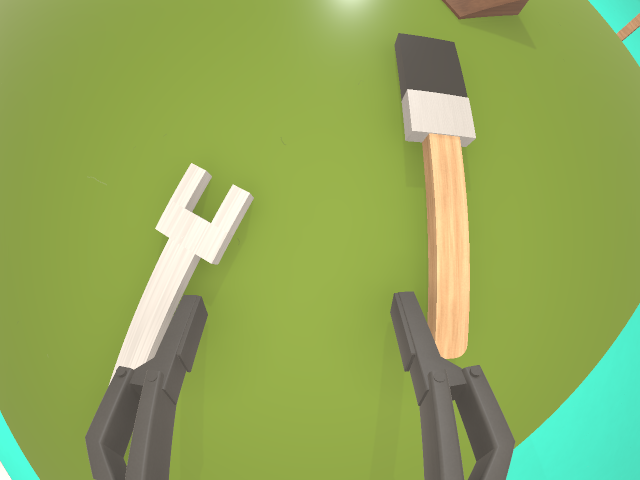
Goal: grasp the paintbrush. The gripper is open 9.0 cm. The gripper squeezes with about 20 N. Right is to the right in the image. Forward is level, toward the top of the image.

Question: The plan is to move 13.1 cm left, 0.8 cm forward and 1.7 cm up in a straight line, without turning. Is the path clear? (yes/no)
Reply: no
